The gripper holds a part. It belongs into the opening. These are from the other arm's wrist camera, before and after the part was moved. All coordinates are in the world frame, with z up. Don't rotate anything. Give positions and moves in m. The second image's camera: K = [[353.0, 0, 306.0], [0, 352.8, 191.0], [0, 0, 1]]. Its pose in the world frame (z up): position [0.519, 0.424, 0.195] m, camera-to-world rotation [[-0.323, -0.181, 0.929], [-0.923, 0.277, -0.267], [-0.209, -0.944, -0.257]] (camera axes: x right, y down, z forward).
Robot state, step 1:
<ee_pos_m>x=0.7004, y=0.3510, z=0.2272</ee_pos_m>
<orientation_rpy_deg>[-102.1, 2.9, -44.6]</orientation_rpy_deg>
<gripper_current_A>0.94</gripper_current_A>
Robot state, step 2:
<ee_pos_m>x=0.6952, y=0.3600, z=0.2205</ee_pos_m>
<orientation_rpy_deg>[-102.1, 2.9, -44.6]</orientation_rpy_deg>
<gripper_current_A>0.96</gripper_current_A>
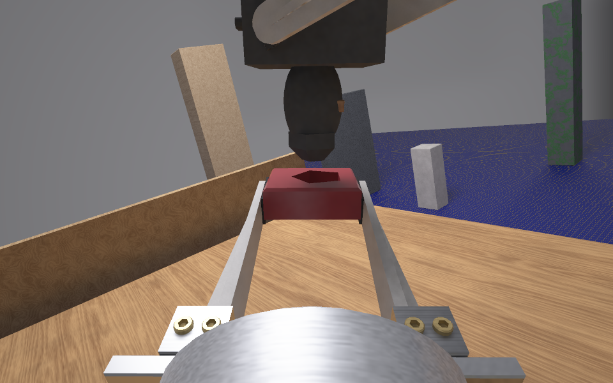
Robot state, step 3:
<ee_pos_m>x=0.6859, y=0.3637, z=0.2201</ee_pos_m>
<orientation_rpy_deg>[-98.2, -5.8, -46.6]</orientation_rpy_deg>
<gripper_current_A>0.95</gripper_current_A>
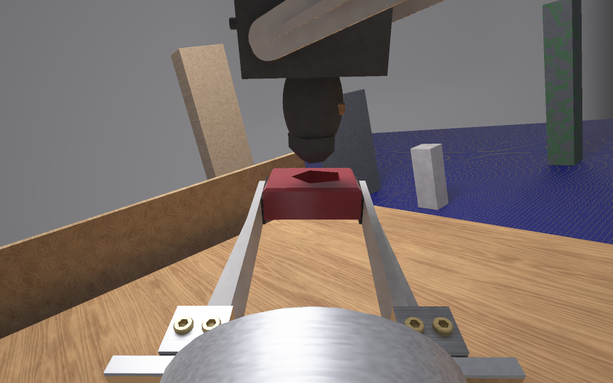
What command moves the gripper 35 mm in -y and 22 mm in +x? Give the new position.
x=0.7079, y=0.3287, z=0.2201
